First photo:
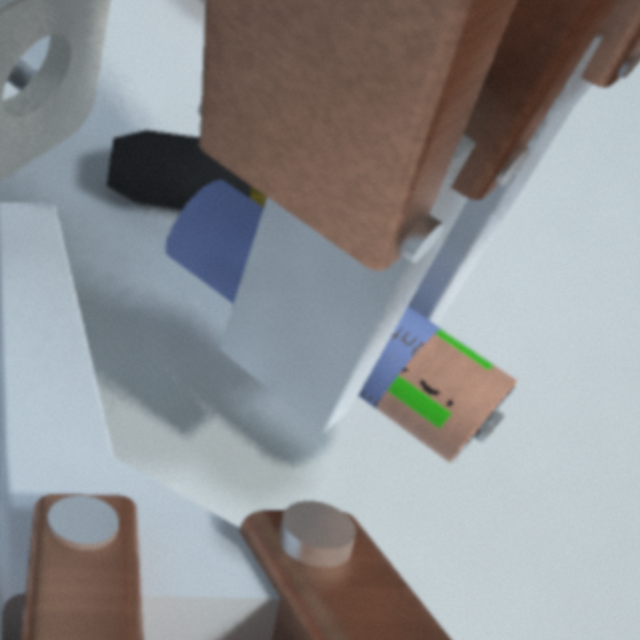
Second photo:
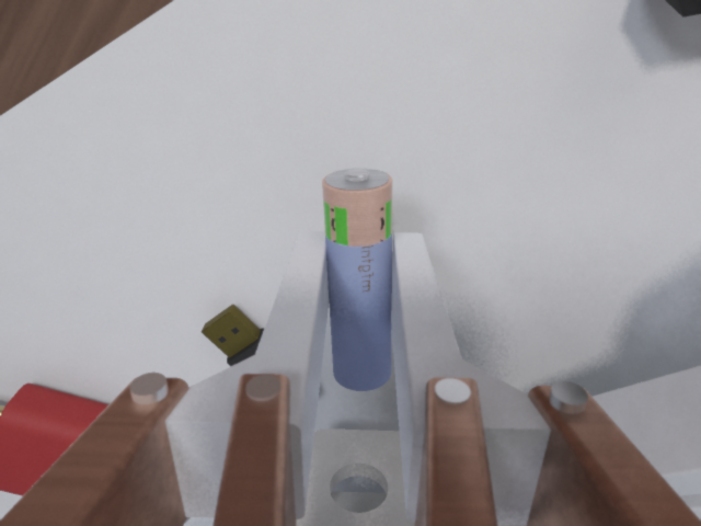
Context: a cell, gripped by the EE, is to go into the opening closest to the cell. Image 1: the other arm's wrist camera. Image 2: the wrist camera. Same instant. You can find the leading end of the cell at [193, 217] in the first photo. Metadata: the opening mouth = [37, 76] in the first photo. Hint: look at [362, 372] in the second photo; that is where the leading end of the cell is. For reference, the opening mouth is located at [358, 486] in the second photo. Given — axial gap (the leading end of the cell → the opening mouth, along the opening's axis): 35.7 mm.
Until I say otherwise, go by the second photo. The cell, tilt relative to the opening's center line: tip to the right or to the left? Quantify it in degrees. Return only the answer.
right, 2°
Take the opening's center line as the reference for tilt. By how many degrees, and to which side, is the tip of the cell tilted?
2° to the right
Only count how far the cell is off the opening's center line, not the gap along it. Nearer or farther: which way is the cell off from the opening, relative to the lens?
Farther
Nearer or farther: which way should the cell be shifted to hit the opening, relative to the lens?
Nearer
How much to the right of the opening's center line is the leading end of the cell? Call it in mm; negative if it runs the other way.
0
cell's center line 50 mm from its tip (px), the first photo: [485, 423]
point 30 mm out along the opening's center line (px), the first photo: [172, 176]
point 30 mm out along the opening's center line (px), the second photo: [360, 403]
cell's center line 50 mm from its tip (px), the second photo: [357, 178]
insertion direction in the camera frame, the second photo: [-0.01, 0.88, 0.48]
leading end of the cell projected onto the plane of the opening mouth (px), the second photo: [359, 472]
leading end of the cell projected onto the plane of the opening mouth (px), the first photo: [34, 97]
